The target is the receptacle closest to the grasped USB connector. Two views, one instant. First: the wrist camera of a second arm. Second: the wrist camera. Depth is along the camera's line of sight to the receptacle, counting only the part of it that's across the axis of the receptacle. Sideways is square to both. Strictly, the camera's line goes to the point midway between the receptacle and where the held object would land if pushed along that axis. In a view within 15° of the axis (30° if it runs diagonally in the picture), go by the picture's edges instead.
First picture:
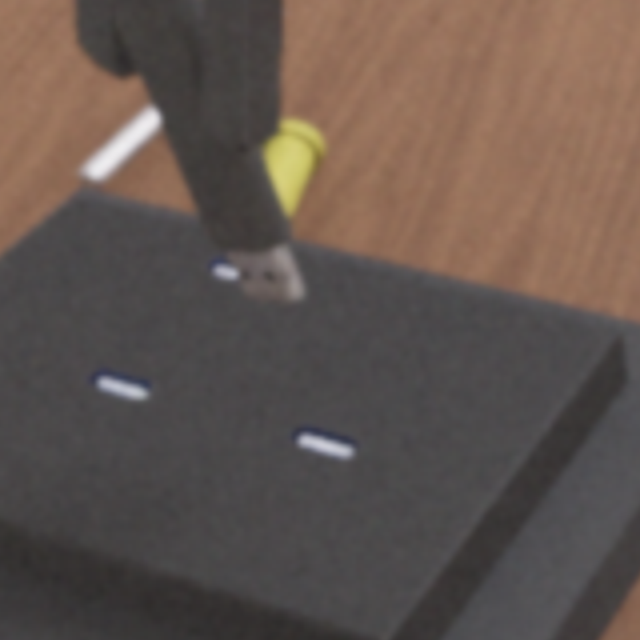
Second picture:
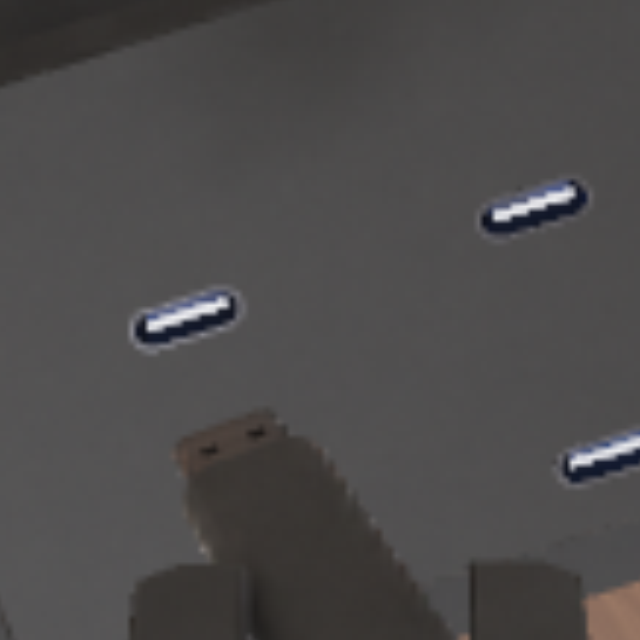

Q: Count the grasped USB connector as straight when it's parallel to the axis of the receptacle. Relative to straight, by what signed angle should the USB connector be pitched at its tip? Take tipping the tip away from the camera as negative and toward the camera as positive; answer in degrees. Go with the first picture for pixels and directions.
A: -13°
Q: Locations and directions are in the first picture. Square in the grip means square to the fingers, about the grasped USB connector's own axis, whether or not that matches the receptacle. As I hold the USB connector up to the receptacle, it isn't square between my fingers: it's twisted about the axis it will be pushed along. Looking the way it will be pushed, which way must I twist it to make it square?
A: Clockwise
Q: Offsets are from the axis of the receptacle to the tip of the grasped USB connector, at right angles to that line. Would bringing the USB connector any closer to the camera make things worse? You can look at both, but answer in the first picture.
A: No
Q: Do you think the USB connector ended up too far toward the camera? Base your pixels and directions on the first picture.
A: No
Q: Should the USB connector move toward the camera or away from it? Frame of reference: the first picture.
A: toward
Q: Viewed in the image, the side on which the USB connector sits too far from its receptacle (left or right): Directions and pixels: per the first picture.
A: Left
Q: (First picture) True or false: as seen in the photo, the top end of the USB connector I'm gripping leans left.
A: True
